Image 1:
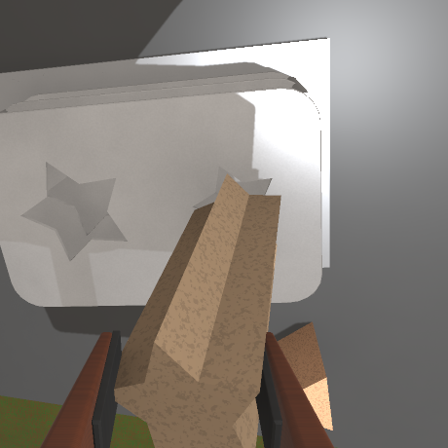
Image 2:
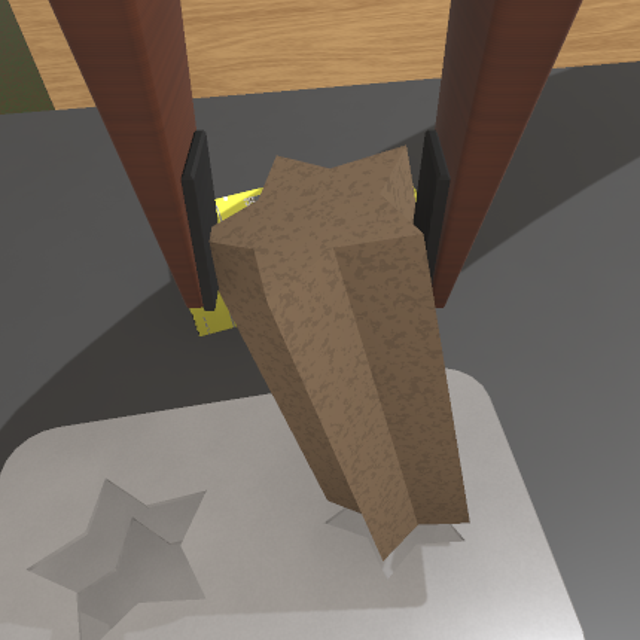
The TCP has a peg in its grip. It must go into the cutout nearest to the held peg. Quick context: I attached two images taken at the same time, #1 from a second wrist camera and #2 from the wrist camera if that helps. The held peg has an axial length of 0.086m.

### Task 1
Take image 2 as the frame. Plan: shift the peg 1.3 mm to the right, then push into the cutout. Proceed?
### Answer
Not yet. That move goes the wrong way. Swing the peg's tail end 8.8 degrees to the right and 2.2 degrees further from the camera, pivoting on its tip. Roll it 6.5 degrees anticlockwise, as seen from its tail end. Shift the peg 1.3 mm to the left. Then push it straight in.
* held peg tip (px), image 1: x=240, y=215
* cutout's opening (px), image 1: x=236, y=204
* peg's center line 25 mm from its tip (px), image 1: x=230, y=250
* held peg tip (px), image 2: x=400, y=490
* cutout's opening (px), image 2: x=395, y=511
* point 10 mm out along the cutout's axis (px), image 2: x=395, y=491
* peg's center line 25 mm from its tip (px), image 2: x=383, y=436
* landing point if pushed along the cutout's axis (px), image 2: x=400, y=510
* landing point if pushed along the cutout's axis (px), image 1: x=239, y=204
